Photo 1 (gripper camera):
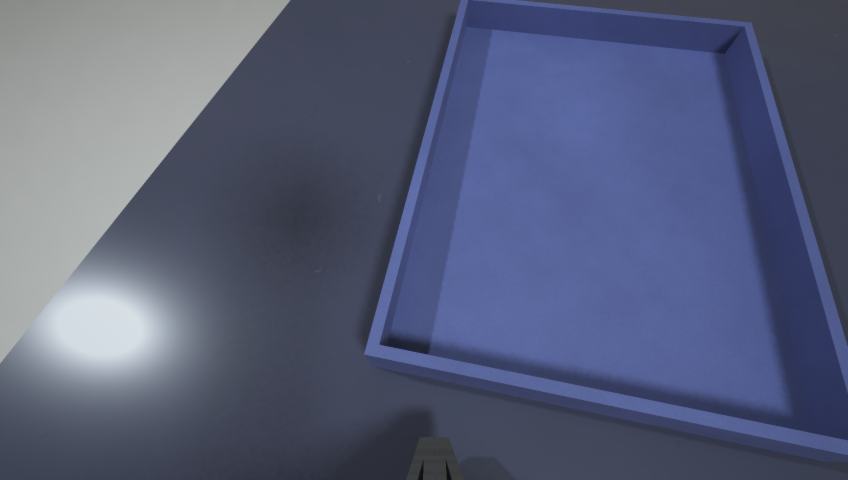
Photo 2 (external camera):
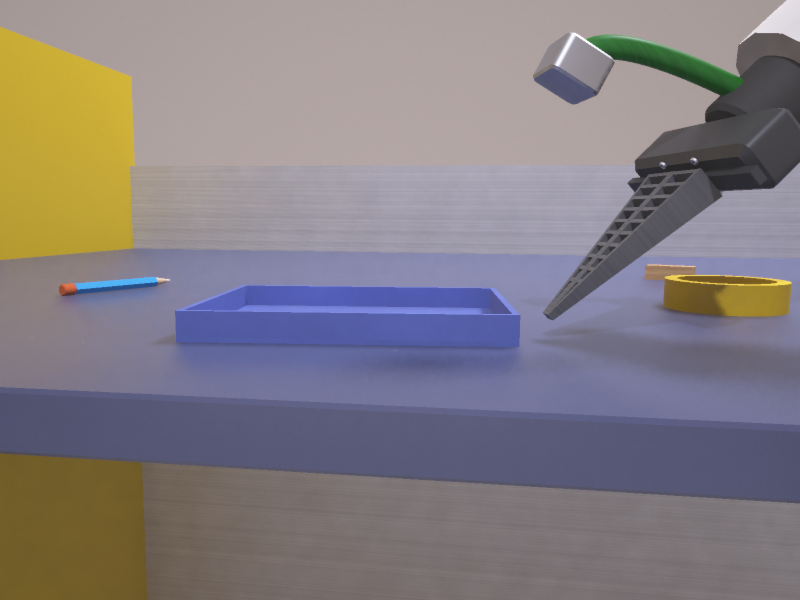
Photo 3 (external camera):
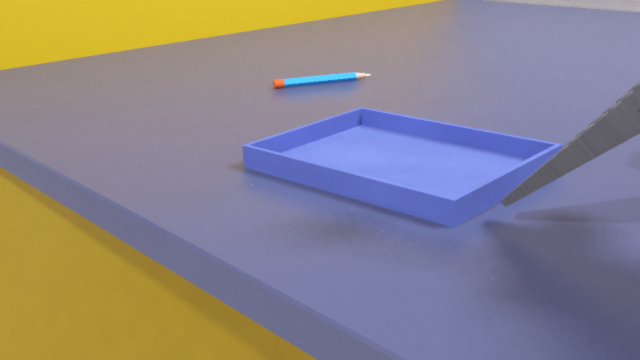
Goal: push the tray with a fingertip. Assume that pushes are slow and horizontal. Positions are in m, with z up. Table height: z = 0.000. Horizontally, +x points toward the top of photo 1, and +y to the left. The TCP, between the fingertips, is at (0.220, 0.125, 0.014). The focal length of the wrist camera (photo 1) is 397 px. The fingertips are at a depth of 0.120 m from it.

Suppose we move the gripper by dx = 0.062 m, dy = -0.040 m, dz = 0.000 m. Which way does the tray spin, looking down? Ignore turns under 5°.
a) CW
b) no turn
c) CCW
b
